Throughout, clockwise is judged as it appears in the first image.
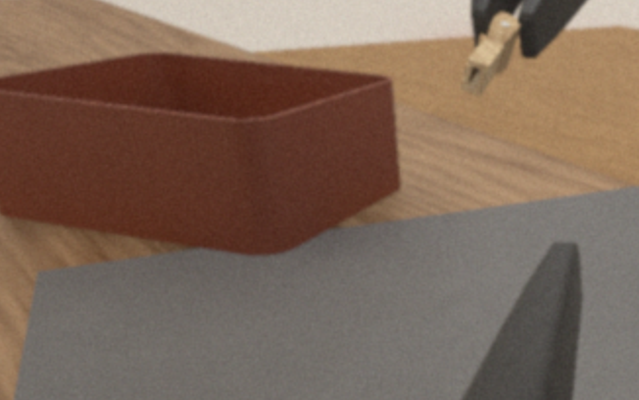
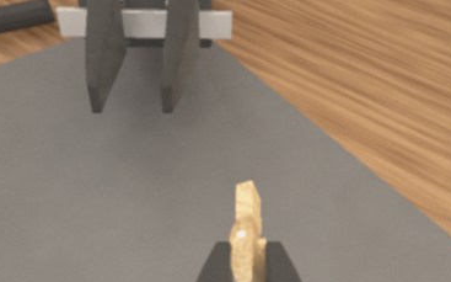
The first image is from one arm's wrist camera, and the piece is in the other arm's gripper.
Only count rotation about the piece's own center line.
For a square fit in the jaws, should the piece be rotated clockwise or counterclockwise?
counterclockwise
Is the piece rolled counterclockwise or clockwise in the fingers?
clockwise
